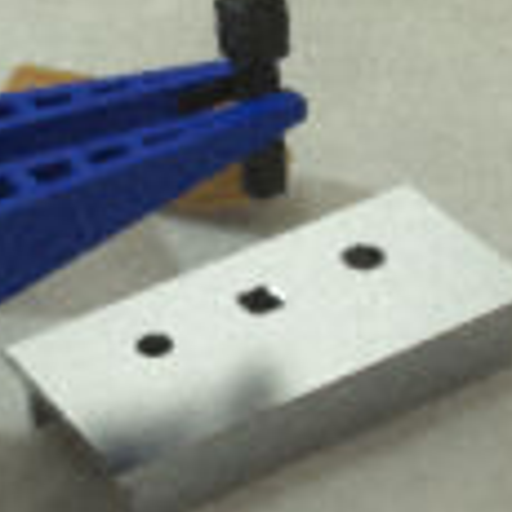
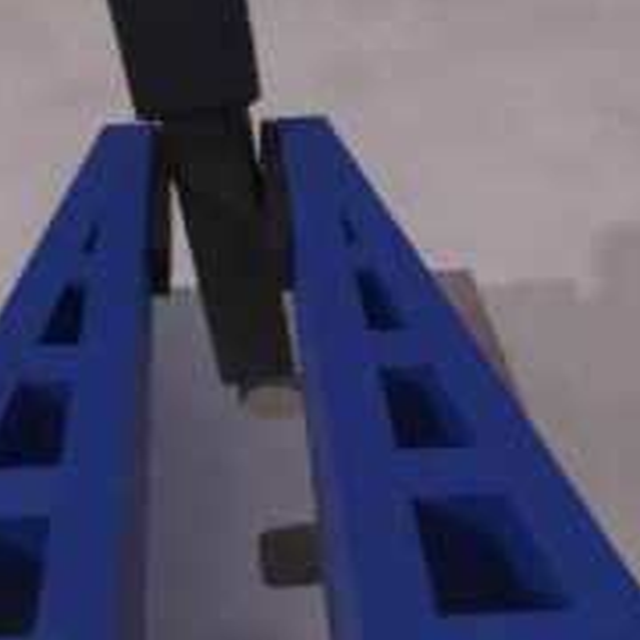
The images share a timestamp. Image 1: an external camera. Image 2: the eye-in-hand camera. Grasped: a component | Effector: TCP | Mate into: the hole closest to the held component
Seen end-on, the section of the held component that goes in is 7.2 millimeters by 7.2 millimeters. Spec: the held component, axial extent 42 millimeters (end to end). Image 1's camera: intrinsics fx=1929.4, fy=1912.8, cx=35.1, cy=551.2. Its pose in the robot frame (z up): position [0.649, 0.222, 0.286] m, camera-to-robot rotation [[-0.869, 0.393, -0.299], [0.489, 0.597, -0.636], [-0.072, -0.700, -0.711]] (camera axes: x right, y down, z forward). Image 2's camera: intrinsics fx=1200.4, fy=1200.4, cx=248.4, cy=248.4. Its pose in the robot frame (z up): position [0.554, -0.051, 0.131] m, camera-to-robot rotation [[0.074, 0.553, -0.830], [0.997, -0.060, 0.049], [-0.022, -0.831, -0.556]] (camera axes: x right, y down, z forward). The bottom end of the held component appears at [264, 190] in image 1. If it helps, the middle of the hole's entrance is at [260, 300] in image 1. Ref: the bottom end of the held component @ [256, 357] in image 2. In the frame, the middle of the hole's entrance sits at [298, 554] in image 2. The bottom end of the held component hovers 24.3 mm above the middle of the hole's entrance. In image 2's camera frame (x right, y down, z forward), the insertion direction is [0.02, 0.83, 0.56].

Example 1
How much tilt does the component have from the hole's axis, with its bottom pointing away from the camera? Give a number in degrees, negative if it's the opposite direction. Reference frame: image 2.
1
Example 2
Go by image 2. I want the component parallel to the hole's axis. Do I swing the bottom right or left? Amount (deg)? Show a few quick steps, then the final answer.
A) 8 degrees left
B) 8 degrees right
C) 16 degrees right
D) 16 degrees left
Bottom at [256, 357]
30 mm back along its center line: [197, 76]
If it were straight, that would be at [249, 70]
The difference has a component of 52.4 px left
At about 12.23 px/mm, that's 52.4 / 12.23 = 4.3 mm
Its top leans asin(4.3 / 30) = 8° that way, so its bottom points right
So: A
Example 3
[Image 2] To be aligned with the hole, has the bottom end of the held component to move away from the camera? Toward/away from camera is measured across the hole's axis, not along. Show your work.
Image 2: bottom at [256, 357], hole at [298, 554]
Image 1: bottom at [264, 190], hole at [260, 300]
Let g be the gap along the axis, d the offset away from image 2's camera, and s the offset to the right in image 2
s ≈ -4.0 mm
In image 2 it looks 18.2 mm out along the axis: 0.67 g + 0.74 d + 0.02 s = 18.2
In image 1 it looks 0.4 mm across the axis (right is positive): 0.87 d + 0.49 s = 0.4
Solving: g = 24.3 mm, d = 2.7 mm
So: No
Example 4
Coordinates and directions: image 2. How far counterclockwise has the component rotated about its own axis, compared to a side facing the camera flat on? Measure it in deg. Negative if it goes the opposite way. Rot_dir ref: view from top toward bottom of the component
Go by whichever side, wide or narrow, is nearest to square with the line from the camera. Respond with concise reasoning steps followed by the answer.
Across its bottom, its midline runs from [219, 363] to [293, 351]
Square to the camera, that would run from [219, 364] to [293, 349]
So it's rolled about 5° clockwise
So: -5
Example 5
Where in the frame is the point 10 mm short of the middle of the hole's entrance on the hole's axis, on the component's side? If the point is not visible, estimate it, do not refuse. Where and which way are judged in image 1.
[261, 261]
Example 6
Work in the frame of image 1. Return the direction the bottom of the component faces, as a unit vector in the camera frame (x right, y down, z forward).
[0.14, 0.78, 0.61]
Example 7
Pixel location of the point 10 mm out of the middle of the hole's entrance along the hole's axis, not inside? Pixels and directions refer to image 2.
[298, 485]
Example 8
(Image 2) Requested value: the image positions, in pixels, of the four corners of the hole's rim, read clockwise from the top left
[256, 527], [332, 522], [342, 581], [263, 587]
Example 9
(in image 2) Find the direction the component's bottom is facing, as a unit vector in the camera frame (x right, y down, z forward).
[0.16, 0.82, 0.56]
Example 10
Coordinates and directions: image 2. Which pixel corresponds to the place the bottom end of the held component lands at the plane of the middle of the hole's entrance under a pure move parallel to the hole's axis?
[260, 534]
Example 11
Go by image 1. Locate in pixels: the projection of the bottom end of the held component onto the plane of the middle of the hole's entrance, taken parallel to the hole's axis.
[263, 286]
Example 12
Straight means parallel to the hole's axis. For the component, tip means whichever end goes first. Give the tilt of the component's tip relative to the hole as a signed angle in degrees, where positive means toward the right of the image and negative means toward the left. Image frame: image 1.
+5°
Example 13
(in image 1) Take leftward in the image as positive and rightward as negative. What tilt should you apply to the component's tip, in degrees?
5°
